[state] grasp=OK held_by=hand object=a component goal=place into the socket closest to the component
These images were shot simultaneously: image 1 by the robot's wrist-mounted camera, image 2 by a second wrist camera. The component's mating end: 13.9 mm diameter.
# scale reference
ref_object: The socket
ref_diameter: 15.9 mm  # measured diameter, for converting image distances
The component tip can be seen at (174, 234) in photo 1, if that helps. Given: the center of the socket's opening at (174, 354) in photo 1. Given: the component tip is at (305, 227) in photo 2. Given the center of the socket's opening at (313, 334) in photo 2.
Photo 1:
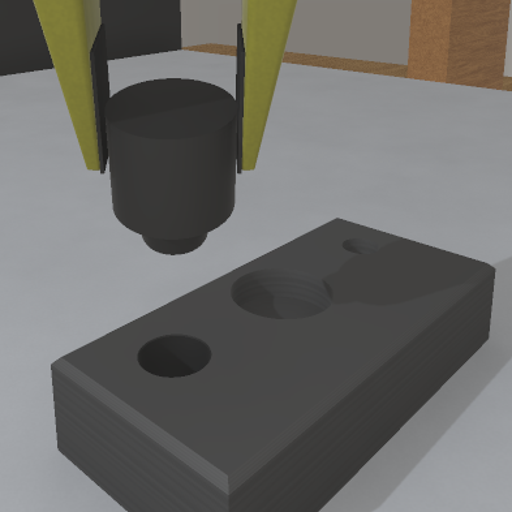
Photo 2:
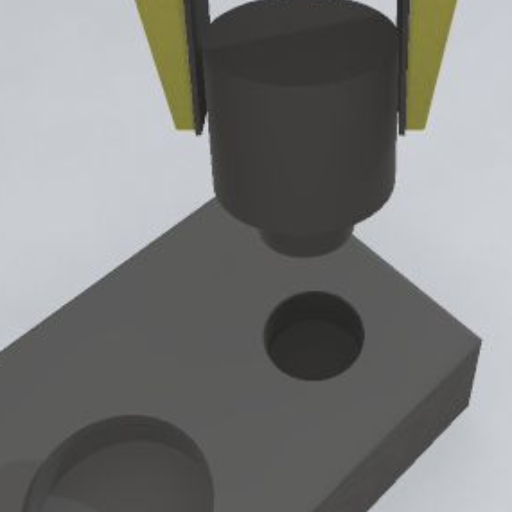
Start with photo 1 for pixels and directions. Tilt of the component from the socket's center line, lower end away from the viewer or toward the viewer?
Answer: away
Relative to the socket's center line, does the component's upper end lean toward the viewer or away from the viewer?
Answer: toward
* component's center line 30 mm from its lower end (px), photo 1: (171, 108)
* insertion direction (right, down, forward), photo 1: [0.02, 0.97, 0.24]
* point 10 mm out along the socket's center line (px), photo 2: (313, 300)
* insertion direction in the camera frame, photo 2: [-0.02, 0.72, 0.69]
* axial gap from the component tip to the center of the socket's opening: 29 mm
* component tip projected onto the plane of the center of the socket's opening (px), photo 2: (308, 334)
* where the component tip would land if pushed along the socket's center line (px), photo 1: (178, 354)
